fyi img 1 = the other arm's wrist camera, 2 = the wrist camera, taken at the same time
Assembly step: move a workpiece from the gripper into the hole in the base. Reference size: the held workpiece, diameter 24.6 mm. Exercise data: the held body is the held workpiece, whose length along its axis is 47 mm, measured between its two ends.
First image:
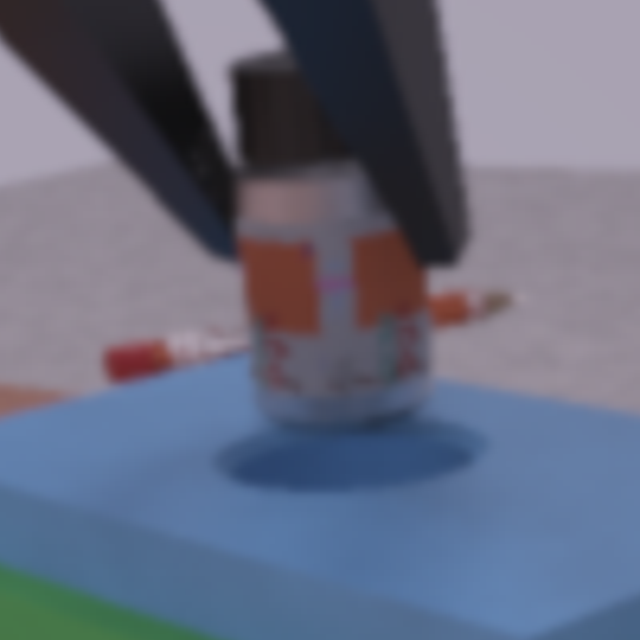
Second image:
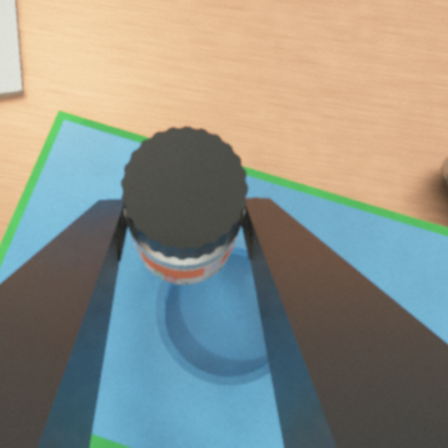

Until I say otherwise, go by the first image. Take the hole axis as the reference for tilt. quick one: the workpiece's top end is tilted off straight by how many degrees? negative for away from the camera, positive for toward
+2°

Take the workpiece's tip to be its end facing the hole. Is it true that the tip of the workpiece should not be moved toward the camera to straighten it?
No

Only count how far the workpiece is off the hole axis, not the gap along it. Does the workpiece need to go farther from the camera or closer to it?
Closer to the camera, by 20.6 mm.

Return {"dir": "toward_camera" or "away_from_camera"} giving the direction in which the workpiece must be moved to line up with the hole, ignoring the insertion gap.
{"dir": "toward_camera"}

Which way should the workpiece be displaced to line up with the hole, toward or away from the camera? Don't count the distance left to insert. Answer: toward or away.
toward
